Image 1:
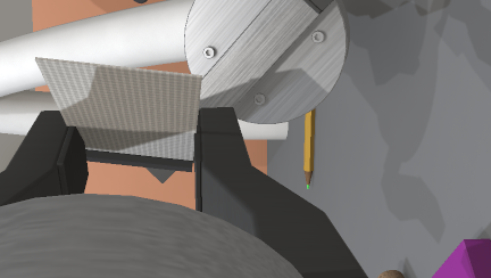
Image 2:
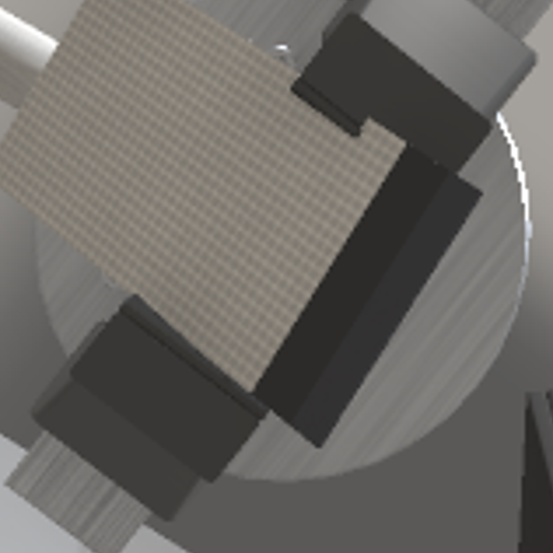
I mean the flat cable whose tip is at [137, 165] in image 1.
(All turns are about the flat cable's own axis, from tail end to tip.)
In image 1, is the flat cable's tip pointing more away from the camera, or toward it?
Away
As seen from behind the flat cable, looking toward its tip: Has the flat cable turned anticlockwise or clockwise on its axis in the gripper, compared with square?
Clockwise
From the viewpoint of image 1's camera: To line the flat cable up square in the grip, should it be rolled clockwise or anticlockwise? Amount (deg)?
Anticlockwise, 6.9°
